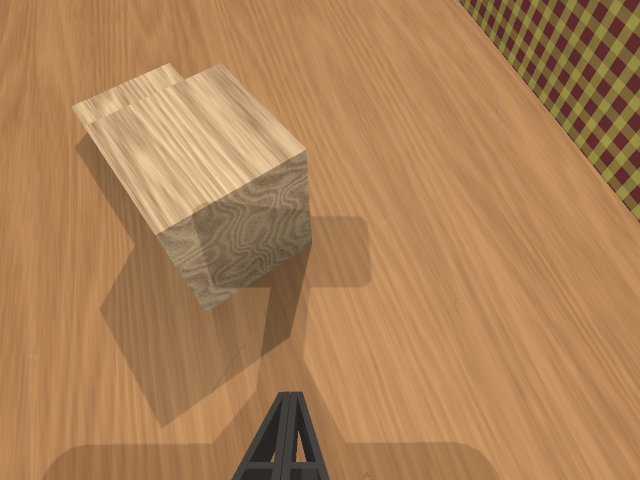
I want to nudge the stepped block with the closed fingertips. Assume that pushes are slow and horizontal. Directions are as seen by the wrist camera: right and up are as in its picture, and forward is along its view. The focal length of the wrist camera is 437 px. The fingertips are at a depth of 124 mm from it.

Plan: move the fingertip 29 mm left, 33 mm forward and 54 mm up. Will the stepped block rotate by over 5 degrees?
No.

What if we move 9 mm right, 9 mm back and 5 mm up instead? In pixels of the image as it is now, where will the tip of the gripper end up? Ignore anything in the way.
(324, 401)

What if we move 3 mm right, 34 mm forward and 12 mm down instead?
(305, 405)

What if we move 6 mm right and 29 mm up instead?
(313, 305)
